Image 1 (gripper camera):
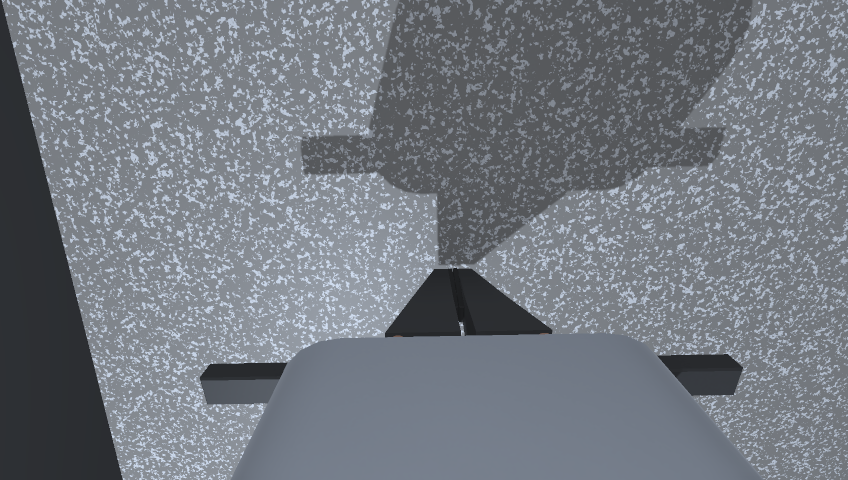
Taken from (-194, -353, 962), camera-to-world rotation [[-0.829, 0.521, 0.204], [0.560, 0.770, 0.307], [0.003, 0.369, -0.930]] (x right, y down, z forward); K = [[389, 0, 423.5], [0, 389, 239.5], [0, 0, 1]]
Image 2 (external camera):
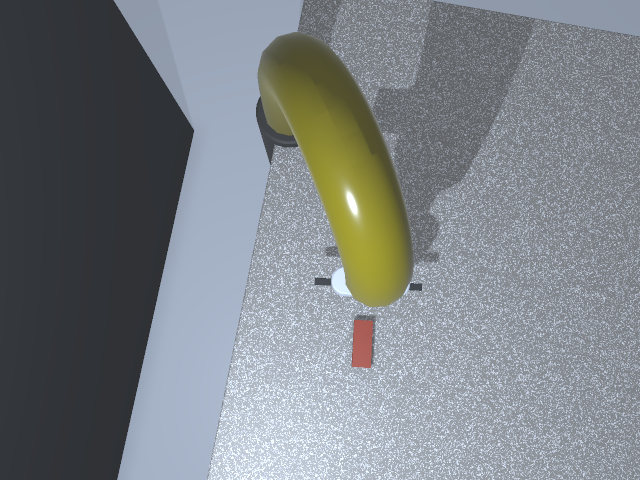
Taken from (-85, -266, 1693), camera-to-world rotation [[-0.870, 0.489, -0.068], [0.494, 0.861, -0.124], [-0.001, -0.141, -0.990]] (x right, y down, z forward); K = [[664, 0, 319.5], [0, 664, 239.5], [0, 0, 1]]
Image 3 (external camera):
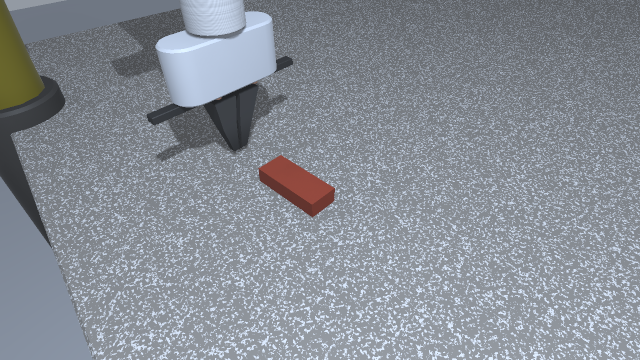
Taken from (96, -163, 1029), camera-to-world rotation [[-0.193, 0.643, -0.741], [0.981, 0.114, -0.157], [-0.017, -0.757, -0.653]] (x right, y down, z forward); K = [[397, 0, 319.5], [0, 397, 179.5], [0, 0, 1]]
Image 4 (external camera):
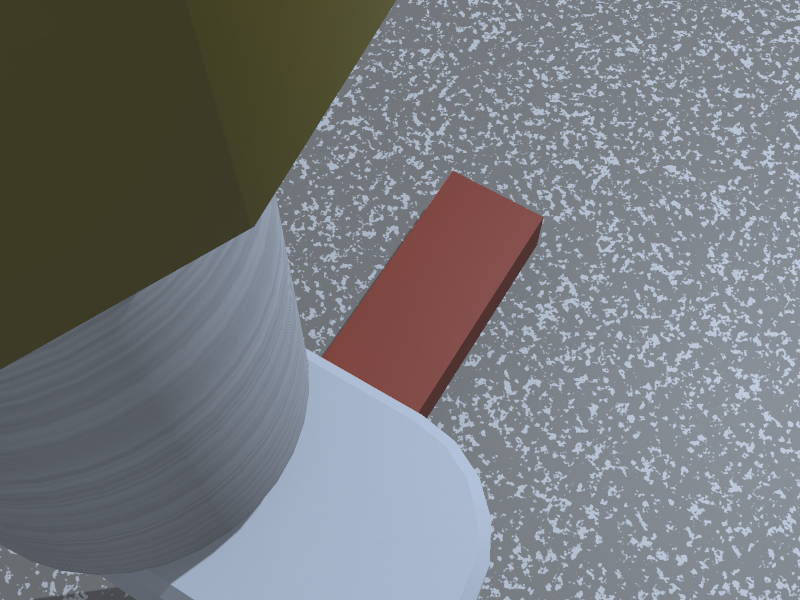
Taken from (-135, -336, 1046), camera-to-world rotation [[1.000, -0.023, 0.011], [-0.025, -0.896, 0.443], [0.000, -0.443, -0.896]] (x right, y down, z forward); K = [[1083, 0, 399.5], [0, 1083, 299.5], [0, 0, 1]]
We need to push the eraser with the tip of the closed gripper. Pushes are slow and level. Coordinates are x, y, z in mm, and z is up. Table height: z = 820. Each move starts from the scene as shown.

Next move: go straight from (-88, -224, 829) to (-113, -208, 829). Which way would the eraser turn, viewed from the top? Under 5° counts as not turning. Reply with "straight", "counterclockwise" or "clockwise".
counterclockwise

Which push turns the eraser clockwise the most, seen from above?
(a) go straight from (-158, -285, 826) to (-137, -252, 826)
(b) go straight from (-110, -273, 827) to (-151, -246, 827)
(b)

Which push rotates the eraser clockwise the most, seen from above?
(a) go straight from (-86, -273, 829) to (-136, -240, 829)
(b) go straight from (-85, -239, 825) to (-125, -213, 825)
(a)

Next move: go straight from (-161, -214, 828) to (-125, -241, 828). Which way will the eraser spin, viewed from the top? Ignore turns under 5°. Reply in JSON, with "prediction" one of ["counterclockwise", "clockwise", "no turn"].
{"prediction": "counterclockwise"}

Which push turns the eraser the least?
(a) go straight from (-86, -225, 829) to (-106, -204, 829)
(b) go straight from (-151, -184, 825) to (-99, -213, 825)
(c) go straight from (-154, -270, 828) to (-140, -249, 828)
(c)

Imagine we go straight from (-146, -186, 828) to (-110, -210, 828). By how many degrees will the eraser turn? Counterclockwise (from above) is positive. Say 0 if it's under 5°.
-31

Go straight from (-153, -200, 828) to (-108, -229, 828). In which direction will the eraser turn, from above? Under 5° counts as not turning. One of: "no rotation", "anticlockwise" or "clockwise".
clockwise

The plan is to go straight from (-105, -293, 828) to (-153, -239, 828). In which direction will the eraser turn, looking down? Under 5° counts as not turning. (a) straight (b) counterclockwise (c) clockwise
c
